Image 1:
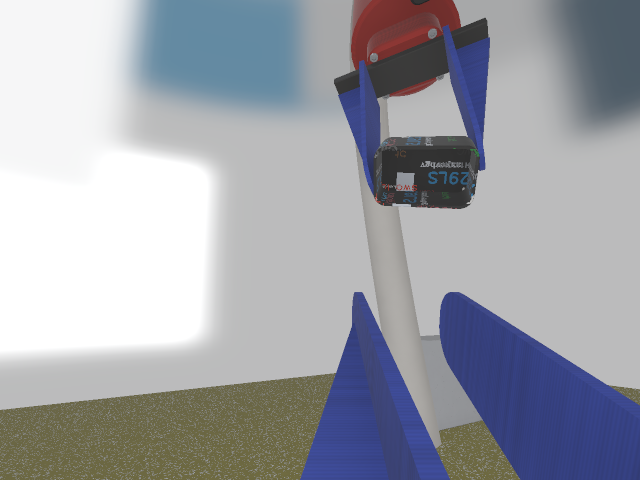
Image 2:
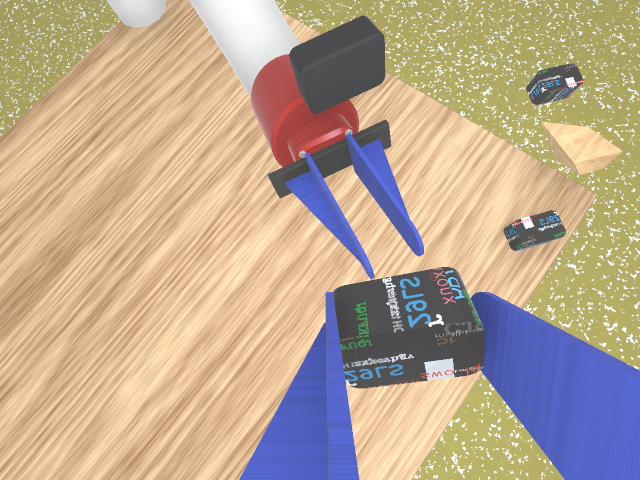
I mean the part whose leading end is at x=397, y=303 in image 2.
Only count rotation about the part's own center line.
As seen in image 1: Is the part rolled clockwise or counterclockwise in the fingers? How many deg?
Clockwise, 16°
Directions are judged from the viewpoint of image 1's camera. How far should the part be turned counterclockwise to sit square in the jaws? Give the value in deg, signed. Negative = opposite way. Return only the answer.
16
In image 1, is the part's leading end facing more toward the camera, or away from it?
Toward
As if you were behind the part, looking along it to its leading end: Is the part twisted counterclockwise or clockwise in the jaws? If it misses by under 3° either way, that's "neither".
Counterclockwise
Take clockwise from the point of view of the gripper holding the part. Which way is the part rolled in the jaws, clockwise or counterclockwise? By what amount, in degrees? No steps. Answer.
Counterclockwise, 16°
